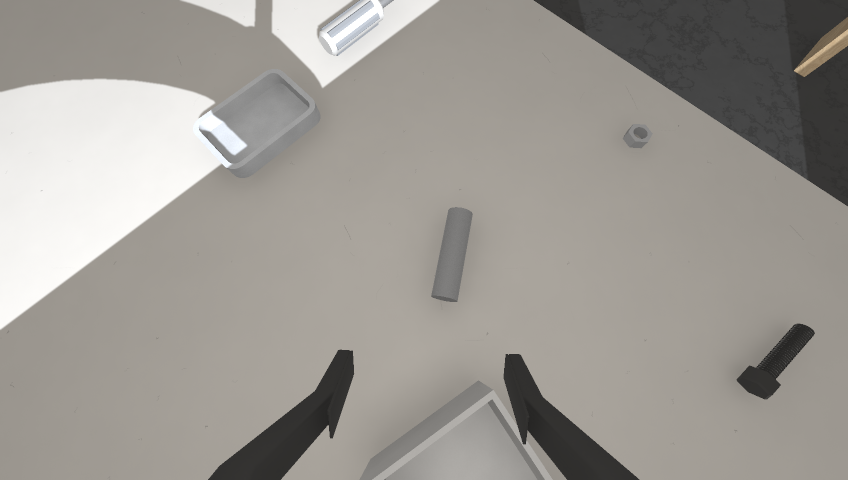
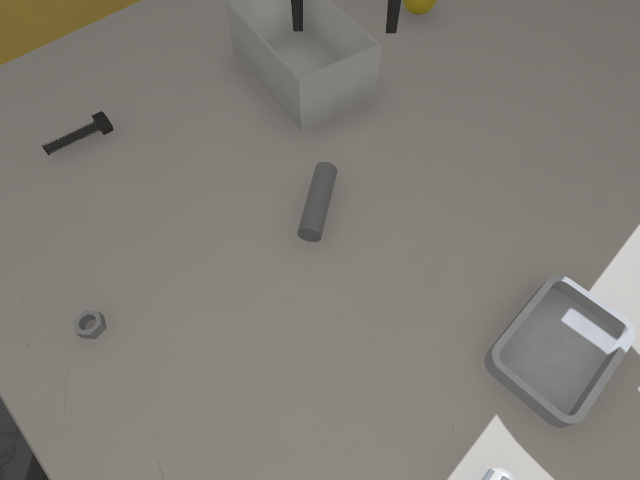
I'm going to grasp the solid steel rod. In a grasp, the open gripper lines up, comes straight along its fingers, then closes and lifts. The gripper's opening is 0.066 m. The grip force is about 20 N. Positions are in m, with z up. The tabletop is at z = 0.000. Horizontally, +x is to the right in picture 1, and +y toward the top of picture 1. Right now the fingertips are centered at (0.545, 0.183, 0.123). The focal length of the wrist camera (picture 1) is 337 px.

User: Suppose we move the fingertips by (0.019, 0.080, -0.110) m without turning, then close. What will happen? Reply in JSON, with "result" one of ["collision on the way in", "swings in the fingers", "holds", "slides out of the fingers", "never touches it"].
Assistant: {"result": "holds"}

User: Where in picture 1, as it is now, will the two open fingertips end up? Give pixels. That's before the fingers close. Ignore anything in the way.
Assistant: (411, 253) and (491, 255)

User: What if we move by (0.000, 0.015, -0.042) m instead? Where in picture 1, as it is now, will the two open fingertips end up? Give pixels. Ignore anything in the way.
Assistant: (371, 332) and (486, 334)

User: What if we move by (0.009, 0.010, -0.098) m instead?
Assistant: (395, 341) and (486, 344)
